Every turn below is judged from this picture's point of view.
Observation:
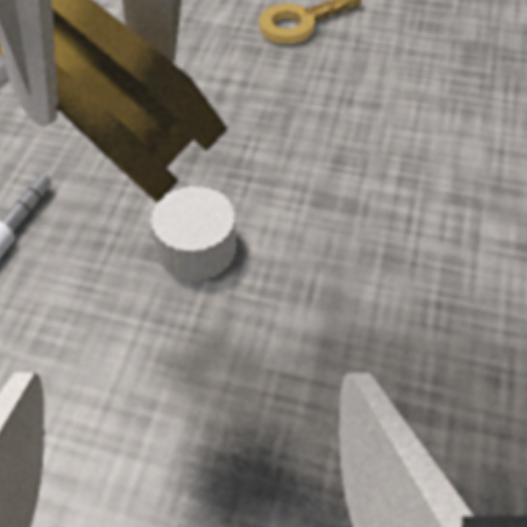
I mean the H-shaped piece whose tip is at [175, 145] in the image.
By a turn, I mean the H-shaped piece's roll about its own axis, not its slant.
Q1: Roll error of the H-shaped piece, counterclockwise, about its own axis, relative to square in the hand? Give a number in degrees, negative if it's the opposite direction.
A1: 28.9
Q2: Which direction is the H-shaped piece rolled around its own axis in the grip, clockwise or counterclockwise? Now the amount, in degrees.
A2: 28.9° counterclockwise
